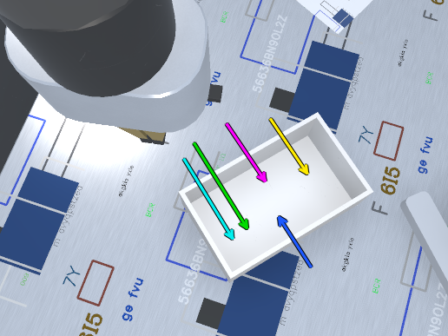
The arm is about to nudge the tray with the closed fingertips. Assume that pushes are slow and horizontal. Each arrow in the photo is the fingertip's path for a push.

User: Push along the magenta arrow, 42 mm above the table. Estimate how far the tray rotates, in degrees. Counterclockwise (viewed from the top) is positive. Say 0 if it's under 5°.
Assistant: 0

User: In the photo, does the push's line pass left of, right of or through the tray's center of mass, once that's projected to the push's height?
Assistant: Through it

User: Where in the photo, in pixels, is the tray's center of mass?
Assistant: (272, 199)

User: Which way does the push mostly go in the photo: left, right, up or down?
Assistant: down

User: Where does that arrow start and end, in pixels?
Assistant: From (226, 124) to (264, 180)
